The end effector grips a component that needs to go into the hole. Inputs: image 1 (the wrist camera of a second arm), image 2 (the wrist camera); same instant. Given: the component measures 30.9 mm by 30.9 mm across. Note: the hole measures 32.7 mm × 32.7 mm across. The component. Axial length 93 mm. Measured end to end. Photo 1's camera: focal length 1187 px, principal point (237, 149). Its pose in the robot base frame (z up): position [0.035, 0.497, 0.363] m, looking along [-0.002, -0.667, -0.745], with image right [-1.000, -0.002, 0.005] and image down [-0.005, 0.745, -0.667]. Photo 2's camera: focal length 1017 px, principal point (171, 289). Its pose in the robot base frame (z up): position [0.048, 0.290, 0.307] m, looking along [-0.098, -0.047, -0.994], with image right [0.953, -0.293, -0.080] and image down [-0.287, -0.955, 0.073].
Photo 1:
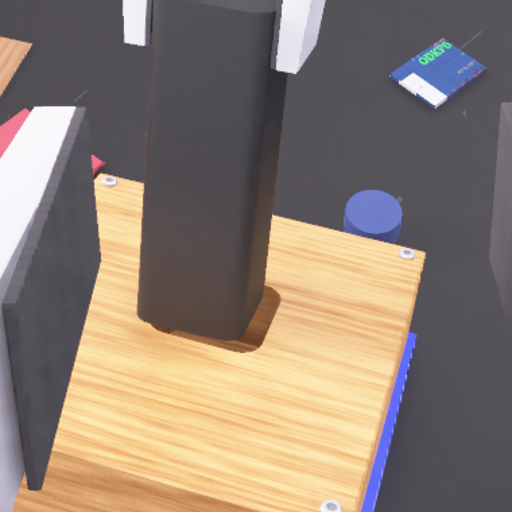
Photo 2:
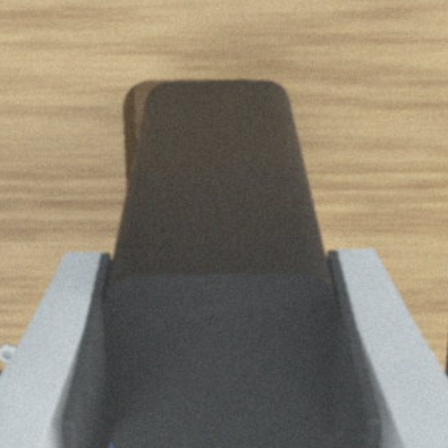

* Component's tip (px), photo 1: (201, 302)
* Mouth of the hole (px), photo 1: (216, 308)
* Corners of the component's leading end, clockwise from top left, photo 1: (167, 264), (267, 286), (239, 344), (131, 319)
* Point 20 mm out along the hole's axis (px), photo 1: (223, 250)
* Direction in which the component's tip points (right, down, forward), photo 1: [-0.08, 0.90, 0.44]
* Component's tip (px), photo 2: (217, 150)
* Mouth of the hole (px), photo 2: (198, 153)
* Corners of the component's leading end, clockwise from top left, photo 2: (143, 82), (290, 79), (287, 215), (149, 217)
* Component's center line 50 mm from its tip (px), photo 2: (218, 245)
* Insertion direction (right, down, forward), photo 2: [0.08, -0.40, 0.91]
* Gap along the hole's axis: 1.5 mm
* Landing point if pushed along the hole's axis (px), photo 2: (217, 148)
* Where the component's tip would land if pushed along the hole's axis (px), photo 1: (201, 306)
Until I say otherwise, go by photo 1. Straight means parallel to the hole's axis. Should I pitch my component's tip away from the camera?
Yes.
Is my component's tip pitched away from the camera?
No.
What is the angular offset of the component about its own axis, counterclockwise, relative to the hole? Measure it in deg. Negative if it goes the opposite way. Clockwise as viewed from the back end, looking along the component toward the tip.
0
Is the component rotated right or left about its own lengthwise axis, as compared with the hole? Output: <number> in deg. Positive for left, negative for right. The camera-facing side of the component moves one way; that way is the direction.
0
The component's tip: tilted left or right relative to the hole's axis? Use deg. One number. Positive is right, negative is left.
1
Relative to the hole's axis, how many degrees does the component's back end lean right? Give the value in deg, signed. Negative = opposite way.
-1
